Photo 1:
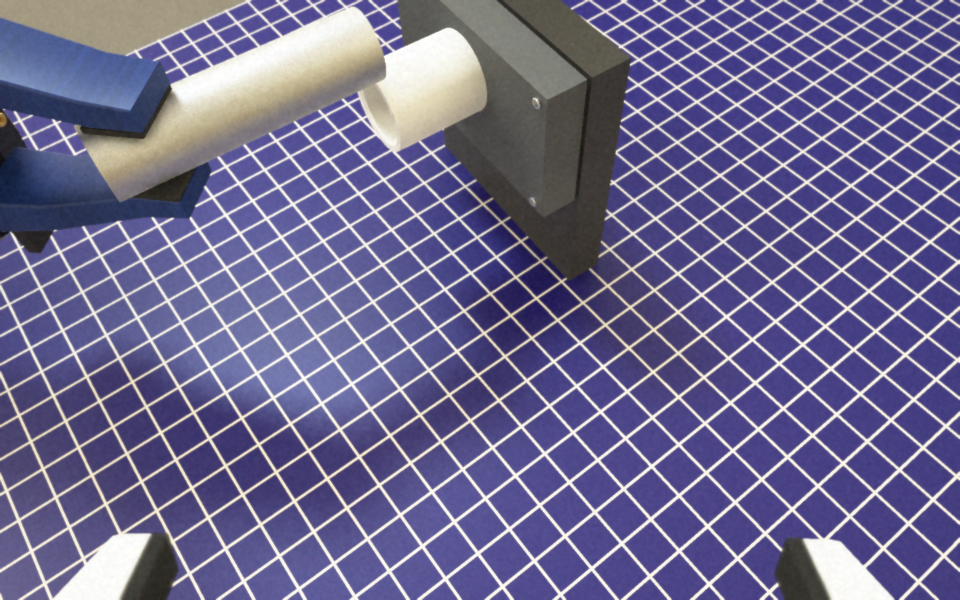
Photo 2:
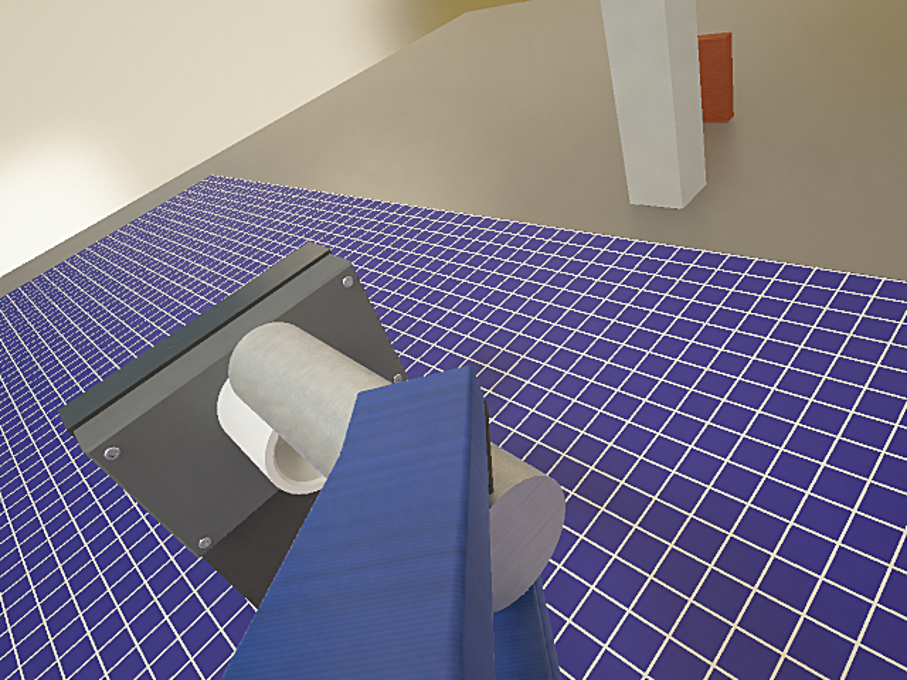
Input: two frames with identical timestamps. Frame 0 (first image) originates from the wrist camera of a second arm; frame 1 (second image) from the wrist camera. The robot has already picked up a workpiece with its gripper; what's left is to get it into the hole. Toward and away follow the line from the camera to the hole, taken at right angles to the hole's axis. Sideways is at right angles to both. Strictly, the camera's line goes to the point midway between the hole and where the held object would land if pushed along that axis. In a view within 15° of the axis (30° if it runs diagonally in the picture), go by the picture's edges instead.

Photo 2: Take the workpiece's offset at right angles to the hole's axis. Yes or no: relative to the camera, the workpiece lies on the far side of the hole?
No

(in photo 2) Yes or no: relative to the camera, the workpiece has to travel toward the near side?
No

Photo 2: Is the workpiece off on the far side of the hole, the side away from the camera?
No

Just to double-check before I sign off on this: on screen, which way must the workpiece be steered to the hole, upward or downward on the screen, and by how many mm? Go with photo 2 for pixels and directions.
Downward, 10.2 mm
